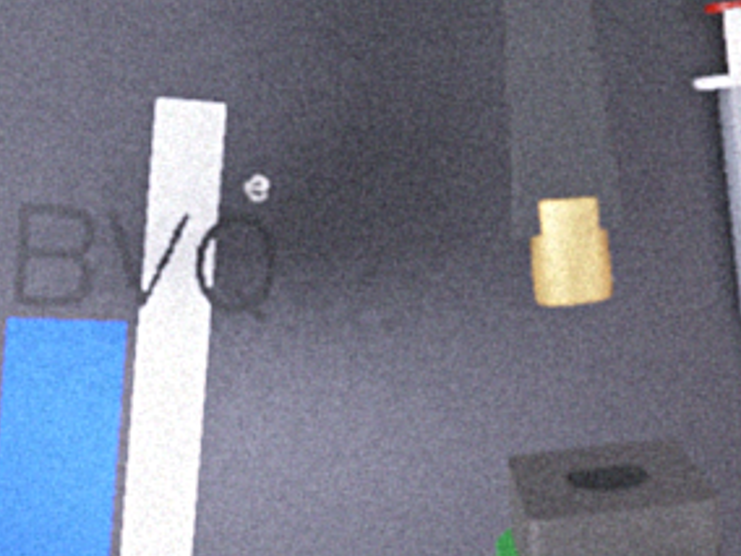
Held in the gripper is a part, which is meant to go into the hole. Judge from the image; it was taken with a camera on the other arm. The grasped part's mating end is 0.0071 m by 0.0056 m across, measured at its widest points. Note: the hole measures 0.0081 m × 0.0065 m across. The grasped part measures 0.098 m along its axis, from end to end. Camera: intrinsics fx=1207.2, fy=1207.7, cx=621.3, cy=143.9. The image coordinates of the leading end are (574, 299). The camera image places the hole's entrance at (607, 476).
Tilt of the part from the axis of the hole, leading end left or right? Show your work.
Leading end at (574, 299)
20 mm back along its center line: (554, 83)
If it were straight, that would be at (565, 82)
The difference has a component of 12.0 px left
At about 10.91 px/mm, that's 12.0 / 10.91 = 1.1 mm
Its rear end leans asin(1.1 / 20) = 3° that way, so its leading end points right
Answer: right
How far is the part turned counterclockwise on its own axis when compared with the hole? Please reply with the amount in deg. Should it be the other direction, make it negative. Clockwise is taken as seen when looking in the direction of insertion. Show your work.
Across its leading end, its midline runs from (536, 303) to (612, 294)
Matched to the hole, that would run from (536, 303) to (611, 294)
So it's rolled about 2° clockwise
Answer: -2
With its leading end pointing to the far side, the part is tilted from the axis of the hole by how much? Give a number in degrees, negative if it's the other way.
-6
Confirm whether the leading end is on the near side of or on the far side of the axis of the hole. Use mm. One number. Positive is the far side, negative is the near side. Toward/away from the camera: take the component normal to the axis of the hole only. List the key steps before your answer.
Leading end at (574, 299), hole at (607, 476)
Gap along the axis ≈ 18.2 mm
Pushed straight in, it lands at (582, 490)
Its miss has a component of 13.3 px to the near side
Scale that way ≈ 3.84 px/mm
Offset = 13.3 / 3.84 = 3.5 mm
Answer: -3.5
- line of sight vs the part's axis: 84 deg
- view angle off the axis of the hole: 70 deg
